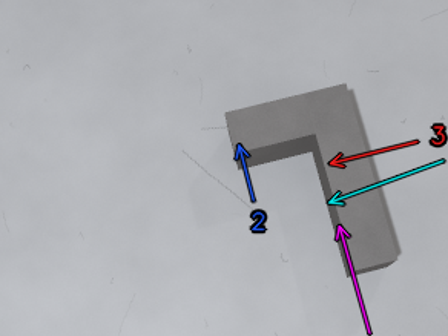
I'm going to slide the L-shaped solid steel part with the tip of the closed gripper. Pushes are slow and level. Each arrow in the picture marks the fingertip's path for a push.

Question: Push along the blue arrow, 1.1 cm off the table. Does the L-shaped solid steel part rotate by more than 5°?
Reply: Yes

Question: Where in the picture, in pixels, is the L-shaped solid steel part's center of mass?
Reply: [322, 167]

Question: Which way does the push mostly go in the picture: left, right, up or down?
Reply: up
